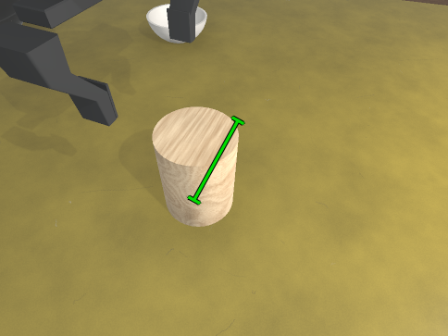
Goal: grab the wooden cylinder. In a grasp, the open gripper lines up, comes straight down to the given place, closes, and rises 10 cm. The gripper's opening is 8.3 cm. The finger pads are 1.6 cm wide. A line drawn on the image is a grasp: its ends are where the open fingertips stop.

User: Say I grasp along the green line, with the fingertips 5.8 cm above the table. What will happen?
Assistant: It's held firmly, and lifts cleanly.
